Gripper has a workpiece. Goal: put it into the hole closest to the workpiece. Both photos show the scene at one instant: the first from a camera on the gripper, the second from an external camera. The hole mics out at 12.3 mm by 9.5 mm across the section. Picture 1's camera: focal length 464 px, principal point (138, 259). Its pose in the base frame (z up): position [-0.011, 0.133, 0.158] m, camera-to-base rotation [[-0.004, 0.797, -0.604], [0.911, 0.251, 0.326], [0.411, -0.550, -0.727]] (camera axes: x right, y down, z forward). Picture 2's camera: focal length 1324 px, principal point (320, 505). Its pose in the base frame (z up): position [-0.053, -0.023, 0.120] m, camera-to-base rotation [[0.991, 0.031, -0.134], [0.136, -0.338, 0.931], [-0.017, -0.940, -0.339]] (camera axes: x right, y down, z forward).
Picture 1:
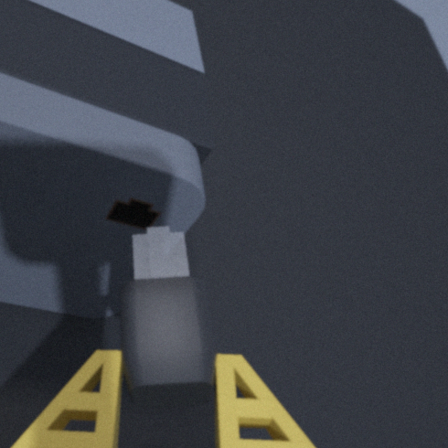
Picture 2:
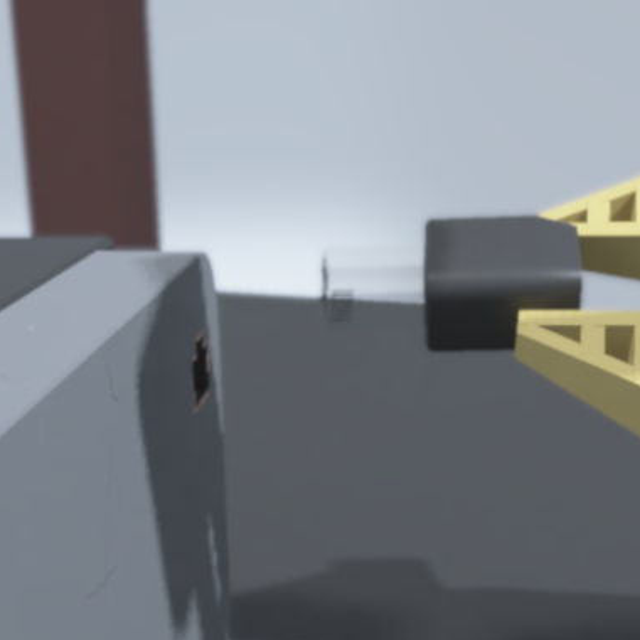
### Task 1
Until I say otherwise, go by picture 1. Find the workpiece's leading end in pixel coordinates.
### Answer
(158, 242)
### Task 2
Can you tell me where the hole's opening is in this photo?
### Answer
(133, 215)
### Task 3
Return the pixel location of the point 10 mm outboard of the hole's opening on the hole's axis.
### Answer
(134, 243)
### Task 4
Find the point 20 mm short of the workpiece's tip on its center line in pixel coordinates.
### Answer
(164, 315)
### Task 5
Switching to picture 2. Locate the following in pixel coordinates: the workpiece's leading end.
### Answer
(324, 288)
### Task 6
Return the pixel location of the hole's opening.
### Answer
(200, 375)
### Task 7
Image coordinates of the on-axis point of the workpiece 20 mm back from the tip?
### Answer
(459, 284)
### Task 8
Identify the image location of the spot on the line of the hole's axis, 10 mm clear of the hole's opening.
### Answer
(265, 376)
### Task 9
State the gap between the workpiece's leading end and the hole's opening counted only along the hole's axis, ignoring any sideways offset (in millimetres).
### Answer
19
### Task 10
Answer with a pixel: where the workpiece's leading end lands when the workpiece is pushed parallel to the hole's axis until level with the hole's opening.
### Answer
(196, 288)
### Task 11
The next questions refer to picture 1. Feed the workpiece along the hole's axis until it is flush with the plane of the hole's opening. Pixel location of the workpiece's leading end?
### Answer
(153, 183)
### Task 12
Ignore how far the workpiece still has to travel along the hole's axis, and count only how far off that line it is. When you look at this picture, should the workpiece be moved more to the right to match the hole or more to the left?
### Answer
left
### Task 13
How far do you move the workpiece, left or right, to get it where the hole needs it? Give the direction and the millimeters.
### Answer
6 mm left
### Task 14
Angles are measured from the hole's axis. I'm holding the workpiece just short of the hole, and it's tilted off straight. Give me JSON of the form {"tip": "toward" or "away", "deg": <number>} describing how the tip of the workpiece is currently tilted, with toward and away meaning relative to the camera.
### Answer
{"tip": "away", "deg": 2}
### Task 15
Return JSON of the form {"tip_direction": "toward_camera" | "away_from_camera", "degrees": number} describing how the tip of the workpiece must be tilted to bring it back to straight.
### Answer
{"tip_direction": "toward_camera", "degrees": 2}
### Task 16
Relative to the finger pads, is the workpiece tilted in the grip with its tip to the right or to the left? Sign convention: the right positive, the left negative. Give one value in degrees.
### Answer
-6
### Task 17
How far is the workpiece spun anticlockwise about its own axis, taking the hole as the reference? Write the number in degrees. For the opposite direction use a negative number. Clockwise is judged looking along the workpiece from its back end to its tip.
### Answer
27
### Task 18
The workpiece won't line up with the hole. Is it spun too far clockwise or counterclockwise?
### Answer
It's spun 27° too far counterclockwise.
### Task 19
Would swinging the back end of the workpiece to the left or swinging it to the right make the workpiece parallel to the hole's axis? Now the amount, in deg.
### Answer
1 degree left
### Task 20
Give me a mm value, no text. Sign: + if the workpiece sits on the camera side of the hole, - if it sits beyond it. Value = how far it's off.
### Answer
12
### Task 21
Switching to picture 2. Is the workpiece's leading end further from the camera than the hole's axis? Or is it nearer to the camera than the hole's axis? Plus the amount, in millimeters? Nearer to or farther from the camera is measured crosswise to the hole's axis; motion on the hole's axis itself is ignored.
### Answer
3 mm nearer
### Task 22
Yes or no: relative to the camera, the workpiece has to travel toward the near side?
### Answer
No
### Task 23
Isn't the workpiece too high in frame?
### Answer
Yes
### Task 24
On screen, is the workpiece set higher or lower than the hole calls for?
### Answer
higher
